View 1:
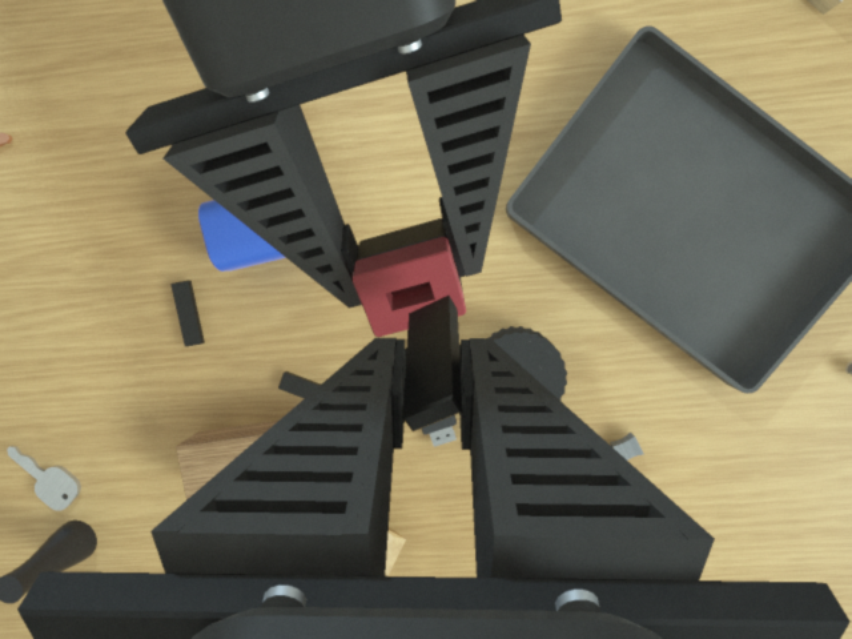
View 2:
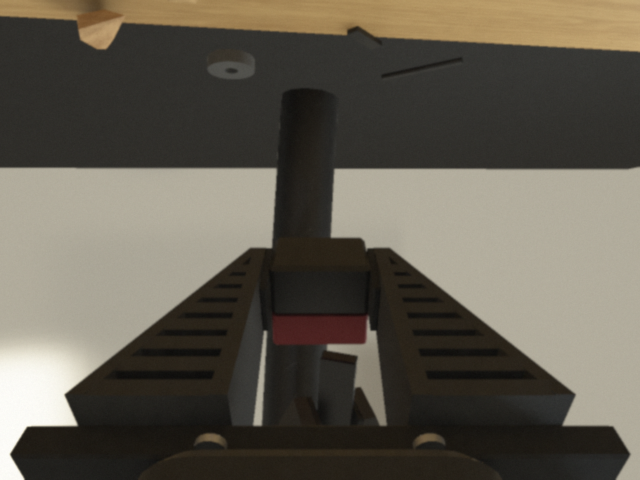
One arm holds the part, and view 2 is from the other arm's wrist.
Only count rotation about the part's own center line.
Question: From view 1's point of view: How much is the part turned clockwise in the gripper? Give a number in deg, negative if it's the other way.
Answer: -29
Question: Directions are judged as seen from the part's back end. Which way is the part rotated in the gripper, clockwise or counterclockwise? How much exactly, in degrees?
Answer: counterclockwise, 29°
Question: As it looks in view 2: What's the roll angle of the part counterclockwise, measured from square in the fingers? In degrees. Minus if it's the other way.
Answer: -29
